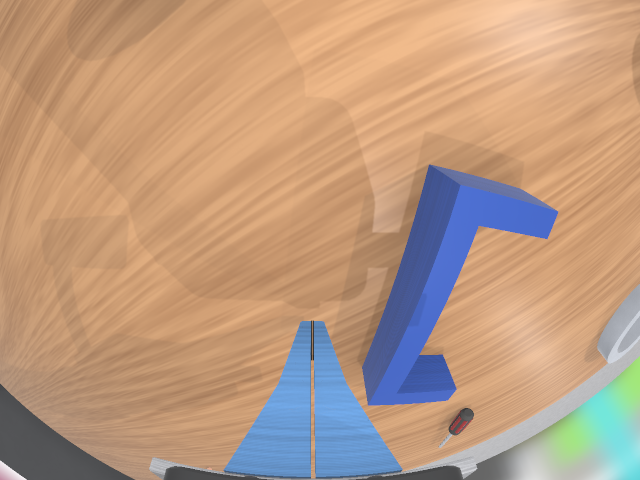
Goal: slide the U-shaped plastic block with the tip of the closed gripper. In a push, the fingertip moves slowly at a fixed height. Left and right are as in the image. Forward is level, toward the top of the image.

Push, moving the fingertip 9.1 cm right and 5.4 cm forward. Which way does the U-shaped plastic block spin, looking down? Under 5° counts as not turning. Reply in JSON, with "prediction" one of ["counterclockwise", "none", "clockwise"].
{"prediction": "clockwise"}

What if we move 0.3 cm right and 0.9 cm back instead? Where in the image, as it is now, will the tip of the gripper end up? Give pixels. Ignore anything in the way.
[318, 334]

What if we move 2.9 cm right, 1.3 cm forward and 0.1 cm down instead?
[368, 302]
